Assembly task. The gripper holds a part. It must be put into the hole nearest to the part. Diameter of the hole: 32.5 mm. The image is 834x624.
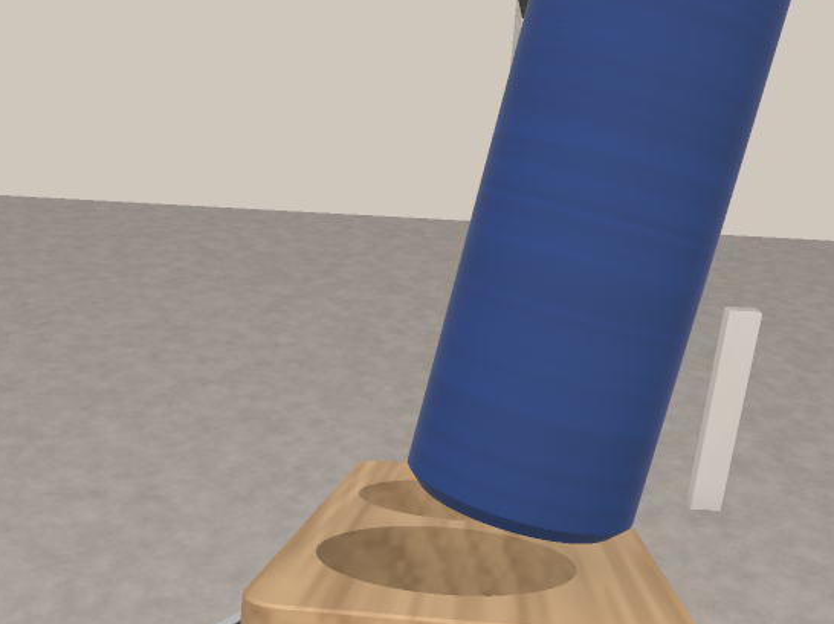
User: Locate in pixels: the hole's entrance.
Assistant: (446, 556)
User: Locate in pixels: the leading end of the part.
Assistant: (515, 502)
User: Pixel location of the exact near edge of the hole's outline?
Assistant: (438, 594)
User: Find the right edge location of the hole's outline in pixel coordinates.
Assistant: (576, 567)
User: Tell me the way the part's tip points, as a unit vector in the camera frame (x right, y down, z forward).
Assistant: [-0.26, 0.96, 0.14]
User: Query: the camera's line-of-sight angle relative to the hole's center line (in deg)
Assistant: 75°
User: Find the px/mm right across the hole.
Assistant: 8.0
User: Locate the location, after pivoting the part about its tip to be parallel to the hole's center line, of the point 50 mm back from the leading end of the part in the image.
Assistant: (547, 111)
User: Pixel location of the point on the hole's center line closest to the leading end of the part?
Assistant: (451, 503)
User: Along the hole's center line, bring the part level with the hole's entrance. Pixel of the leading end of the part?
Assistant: (511, 553)
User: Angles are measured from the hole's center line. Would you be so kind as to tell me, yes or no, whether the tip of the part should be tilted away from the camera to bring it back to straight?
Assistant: No
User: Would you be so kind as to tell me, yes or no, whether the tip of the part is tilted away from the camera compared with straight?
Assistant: Yes
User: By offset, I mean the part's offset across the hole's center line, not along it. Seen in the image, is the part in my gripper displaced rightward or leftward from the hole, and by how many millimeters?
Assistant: Rightward, 8.2 mm
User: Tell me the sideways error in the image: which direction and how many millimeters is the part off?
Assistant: Right, 8.2 mm
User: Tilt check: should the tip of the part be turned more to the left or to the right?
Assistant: right
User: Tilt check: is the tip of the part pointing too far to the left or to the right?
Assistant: left
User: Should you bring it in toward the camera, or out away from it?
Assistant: In toward the camera
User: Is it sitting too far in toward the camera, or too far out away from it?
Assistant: Too far out away from it
